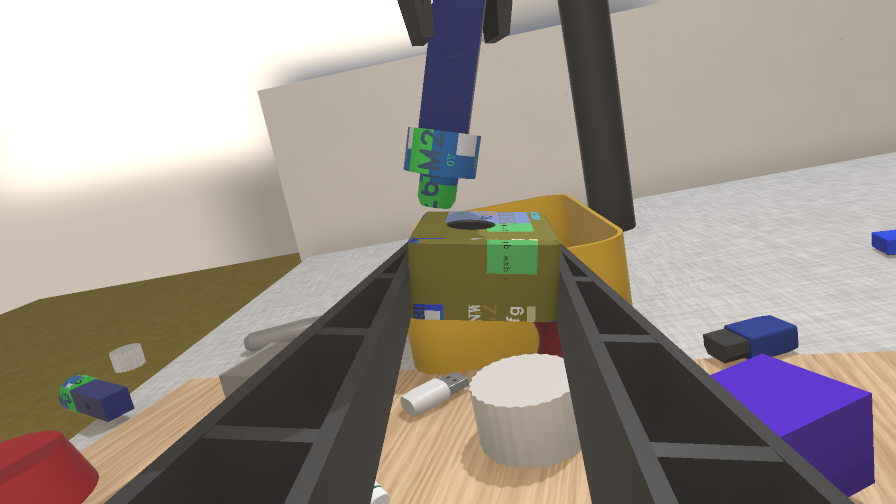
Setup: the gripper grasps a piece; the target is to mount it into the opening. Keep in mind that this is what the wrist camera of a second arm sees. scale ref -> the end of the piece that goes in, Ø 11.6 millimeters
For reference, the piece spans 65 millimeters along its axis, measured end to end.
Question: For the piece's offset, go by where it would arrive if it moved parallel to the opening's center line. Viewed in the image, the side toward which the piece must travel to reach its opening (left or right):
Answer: Right
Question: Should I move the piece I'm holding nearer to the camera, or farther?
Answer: I should move it nearer.
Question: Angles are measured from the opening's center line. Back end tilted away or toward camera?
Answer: away
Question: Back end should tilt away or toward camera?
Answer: toward
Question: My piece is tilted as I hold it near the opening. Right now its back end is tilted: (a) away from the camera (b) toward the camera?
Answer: a
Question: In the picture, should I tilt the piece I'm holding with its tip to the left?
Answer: No
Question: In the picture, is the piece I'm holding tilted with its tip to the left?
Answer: Yes
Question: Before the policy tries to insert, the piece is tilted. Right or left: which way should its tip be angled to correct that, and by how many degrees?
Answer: Right, 7.4 degrees
